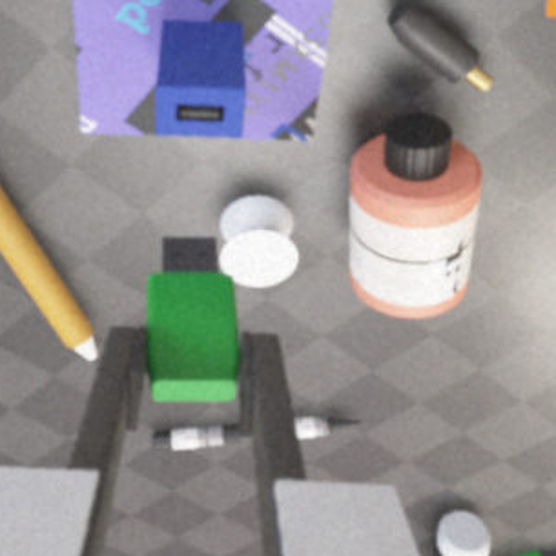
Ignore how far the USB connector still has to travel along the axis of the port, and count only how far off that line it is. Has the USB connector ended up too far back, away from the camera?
Yes
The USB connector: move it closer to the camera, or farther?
Closer
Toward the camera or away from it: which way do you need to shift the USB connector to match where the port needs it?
Toward
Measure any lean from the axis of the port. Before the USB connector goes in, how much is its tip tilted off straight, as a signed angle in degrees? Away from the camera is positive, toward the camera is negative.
-2.7°
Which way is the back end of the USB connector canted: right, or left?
It's canted right.
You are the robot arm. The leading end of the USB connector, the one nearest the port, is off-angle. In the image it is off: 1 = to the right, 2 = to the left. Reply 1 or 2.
2
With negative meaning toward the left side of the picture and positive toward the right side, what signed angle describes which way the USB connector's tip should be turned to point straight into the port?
+2.7°
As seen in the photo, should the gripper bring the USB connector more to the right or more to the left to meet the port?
It should bring it more to the right.
